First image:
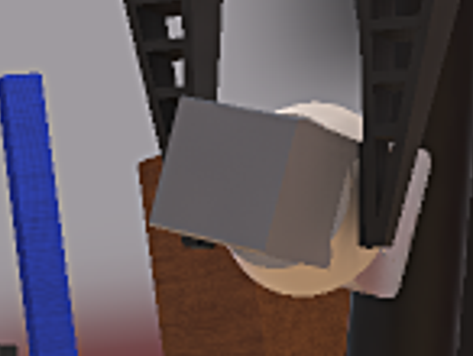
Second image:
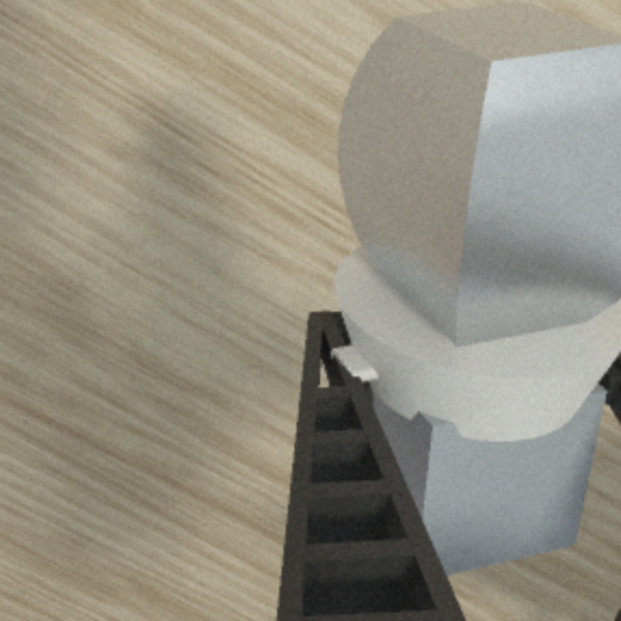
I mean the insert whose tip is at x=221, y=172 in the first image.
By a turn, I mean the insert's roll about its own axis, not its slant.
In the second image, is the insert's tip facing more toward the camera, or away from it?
away
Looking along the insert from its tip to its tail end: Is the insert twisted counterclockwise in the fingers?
no
